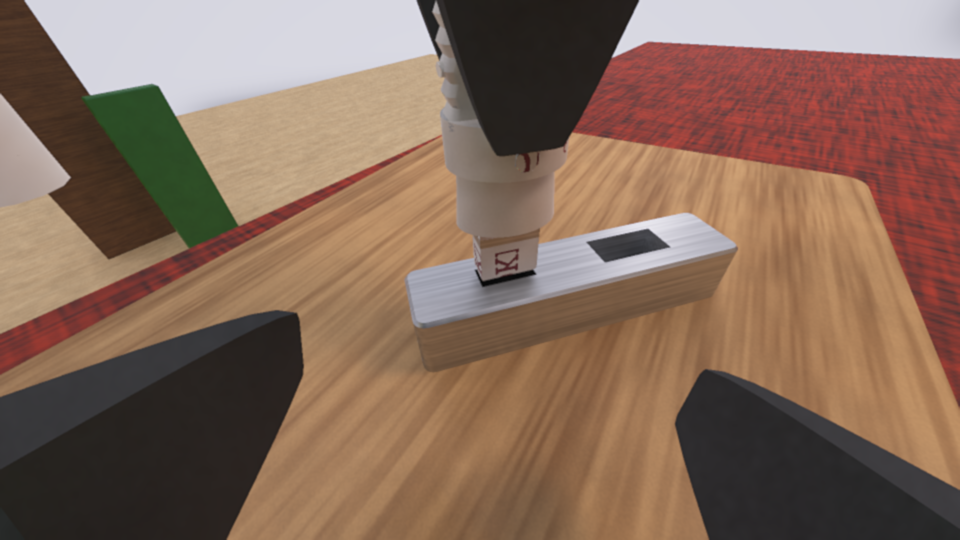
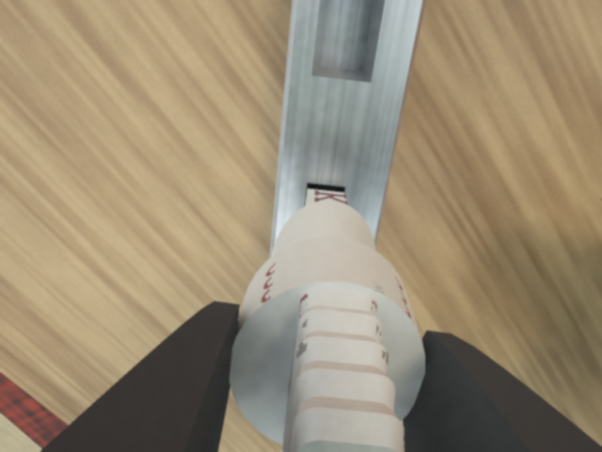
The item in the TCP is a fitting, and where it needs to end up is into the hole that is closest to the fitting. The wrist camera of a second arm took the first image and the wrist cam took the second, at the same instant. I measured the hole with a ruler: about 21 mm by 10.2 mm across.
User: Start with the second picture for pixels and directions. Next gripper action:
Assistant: It's lined up and straight, so slide it straight in.
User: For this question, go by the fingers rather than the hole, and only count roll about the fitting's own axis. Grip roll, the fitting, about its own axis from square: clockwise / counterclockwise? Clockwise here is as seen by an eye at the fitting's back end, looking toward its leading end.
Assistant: Counterclockwise
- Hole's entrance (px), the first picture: (505, 272)
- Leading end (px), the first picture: (504, 266)
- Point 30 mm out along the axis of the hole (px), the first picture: (506, 200)
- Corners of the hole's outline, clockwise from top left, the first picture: (474, 269), (526, 258), (536, 274), (482, 287)
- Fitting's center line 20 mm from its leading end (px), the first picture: (505, 220)
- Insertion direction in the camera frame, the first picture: [0.04, 0.76, 0.65]
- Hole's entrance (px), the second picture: (321, 220)
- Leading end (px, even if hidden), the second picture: (321, 225)
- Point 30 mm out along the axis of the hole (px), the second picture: (323, 280)
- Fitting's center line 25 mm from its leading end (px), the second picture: (322, 275)
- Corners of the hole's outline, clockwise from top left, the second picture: (307, 182), (345, 186), (334, 255), (298, 251)
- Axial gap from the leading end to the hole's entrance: 2.6 mm
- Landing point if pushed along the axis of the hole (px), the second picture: (321, 221)
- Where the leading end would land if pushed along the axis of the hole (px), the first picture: (504, 272)
